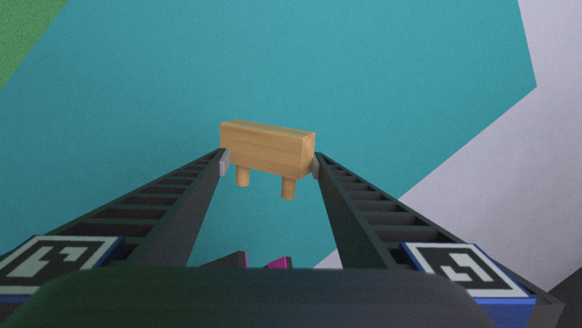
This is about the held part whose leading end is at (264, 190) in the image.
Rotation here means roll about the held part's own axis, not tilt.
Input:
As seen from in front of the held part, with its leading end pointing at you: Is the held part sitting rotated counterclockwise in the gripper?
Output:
Yes

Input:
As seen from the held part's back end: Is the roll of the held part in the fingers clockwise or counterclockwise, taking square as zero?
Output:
Clockwise
